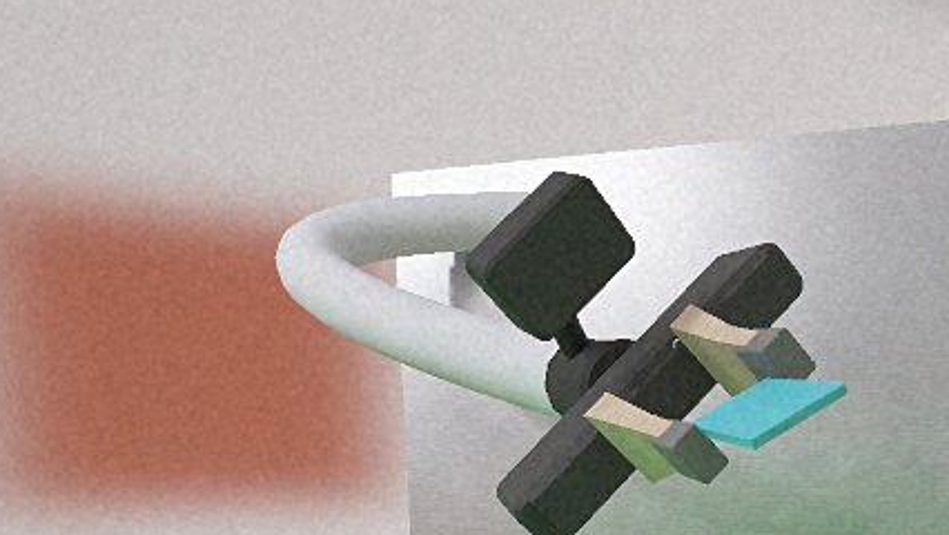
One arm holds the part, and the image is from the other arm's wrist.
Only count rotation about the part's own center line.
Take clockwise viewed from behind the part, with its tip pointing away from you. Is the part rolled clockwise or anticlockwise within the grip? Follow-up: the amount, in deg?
anticlockwise, 16°

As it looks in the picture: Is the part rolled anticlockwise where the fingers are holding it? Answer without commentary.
no

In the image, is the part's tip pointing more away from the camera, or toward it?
toward

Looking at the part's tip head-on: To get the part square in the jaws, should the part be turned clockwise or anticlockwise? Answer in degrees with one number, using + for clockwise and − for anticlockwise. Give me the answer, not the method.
-16
